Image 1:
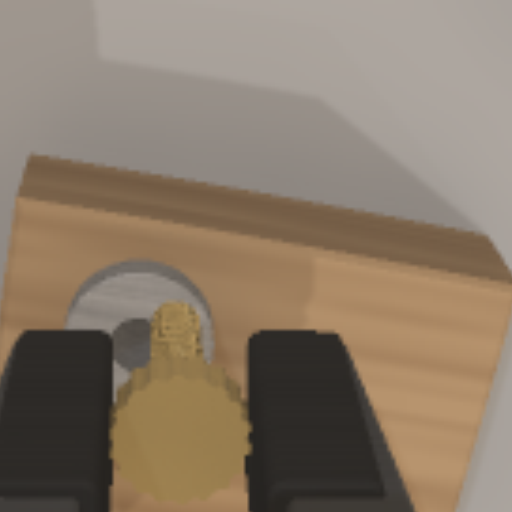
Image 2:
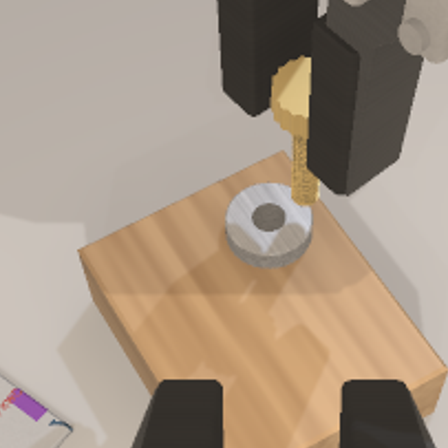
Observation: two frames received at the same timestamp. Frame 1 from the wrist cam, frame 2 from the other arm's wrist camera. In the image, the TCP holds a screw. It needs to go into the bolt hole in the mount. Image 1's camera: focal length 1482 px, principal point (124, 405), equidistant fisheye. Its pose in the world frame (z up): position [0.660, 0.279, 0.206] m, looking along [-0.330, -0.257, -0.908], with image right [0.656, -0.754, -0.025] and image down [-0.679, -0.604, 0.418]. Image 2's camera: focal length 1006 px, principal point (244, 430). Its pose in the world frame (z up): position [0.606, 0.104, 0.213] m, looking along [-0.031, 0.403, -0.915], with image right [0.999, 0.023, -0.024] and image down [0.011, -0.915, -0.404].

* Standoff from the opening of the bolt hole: 7 mm
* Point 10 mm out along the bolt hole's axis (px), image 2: (269, 188)
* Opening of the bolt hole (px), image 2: (269, 217)
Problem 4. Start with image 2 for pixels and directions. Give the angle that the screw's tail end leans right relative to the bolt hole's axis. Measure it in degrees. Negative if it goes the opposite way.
+0.2
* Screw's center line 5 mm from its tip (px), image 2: (305, 180)
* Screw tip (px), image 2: (304, 195)
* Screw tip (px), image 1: (175, 322)
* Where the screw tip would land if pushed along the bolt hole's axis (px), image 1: (175, 301)
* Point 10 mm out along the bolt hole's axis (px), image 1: (137, 377)
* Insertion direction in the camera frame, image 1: [0.02, -0.42, 0.91]
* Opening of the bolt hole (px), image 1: (138, 345)
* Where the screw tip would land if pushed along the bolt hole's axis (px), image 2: (303, 215)
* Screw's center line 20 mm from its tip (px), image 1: (178, 391)
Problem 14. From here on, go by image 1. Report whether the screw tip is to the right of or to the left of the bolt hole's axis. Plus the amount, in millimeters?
5 mm right
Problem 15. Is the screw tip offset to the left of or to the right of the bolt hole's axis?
Right
